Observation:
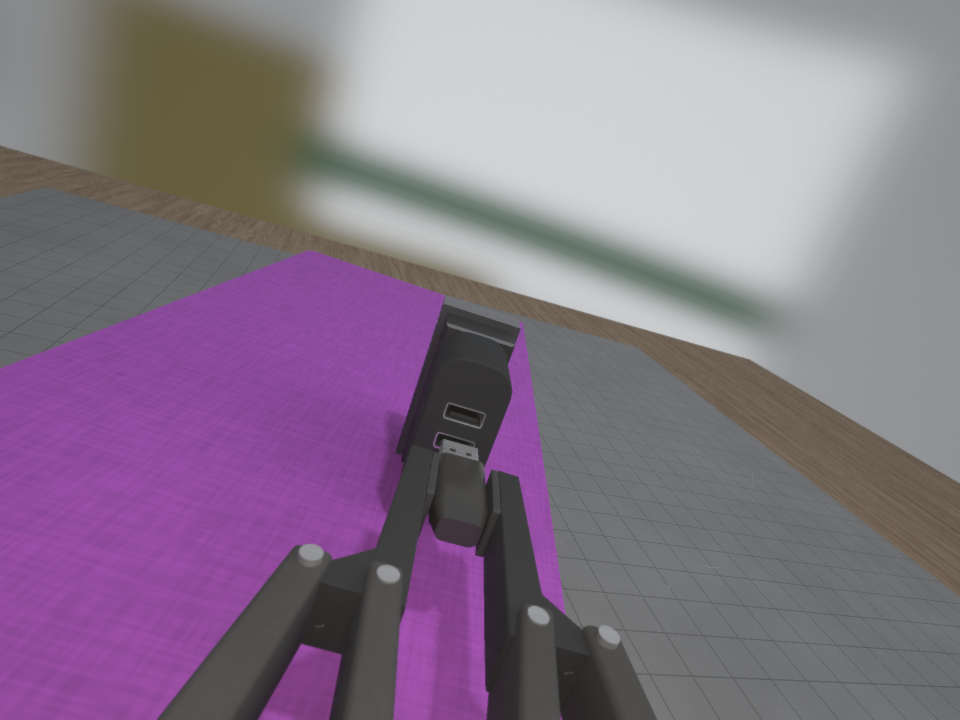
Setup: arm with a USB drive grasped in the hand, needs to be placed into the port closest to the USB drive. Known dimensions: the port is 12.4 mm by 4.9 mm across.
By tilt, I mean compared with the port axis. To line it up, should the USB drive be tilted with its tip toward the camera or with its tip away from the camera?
Tilt it 2° with its tip away from the camera.

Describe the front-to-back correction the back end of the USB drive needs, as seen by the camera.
Leaning toward the camera

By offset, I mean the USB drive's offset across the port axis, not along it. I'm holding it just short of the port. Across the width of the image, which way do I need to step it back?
To the left.

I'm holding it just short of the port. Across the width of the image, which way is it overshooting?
To the right.

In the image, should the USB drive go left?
Yes
